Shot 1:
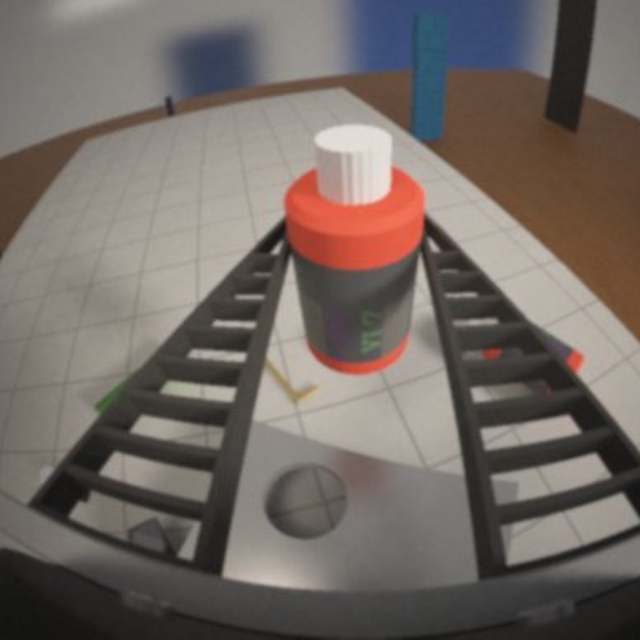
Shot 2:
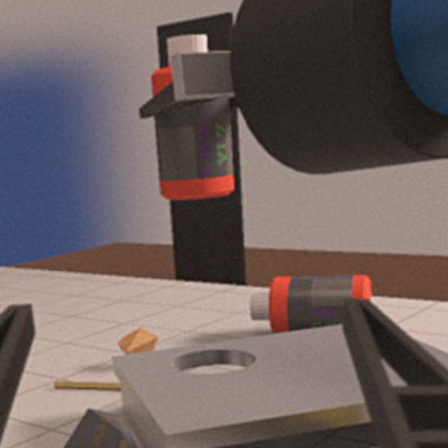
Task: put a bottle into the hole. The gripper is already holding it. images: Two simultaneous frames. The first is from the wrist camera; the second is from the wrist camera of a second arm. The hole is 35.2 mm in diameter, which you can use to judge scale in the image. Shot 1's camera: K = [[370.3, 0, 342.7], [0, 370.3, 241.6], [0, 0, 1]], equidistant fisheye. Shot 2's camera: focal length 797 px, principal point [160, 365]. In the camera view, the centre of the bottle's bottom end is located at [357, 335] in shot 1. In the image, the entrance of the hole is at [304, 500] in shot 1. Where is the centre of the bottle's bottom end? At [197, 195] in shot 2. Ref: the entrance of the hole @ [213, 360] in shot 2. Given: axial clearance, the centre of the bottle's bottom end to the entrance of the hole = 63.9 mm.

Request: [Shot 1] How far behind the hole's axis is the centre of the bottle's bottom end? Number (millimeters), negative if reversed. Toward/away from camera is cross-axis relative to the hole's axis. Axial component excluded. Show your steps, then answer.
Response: Shot 1: leading end at [357, 335], hole at [304, 500]
Shot 2: leading end at [197, 195], hole at [213, 360]
Let g be the gap along the axis, d the offset away from shot 1's camera, and s the offset to the right in shot 1
s ≈ 29.5 mm
In shot 1 it looks 37.0 mm out along the axis: 0.26 g + 0.91 d - 0.34 s = 37.0
In shot 2 it looks 73.9 mm out along the axis: 0.96 g + 0.2 d + 0.2 s = 73.9
Solving: g = 63.9 mm, d = 33.4 mm
Final answer: 33.4
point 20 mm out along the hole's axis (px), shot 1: [297, 488]
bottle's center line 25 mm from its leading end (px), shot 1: [356, 279]
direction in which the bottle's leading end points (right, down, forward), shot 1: [0.04, 0.80, 0.60]
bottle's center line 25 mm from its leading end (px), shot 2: [193, 137]
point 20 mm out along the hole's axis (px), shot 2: [210, 313]
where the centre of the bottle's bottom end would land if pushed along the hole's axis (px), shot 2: [206, 334]
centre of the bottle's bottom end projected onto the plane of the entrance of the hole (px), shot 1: [358, 420]
